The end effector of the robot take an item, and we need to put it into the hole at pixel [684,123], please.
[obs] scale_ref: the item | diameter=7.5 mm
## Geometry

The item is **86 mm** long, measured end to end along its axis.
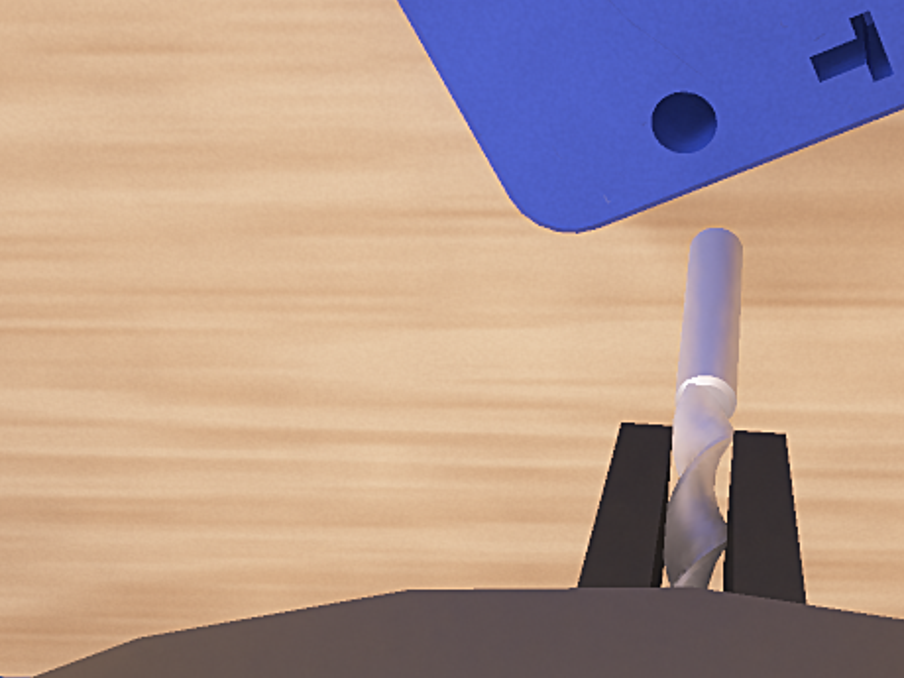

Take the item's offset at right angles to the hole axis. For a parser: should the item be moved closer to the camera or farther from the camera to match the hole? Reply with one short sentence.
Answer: It should be moved closer to the camera.
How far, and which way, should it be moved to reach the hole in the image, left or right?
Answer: 6.3 mm left
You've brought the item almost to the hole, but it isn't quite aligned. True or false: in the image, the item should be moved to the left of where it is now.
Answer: True
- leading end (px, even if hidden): (716,248)
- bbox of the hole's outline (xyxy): [651, 91, 717, 153]
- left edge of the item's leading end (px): (695,246)
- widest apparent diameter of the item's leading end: 43 px
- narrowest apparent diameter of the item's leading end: 38 px
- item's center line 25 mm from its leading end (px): (709,344)
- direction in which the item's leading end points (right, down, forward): [0.06, -0.62, 0.79]
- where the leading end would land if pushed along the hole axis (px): (720,195)
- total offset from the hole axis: 12.5 mm
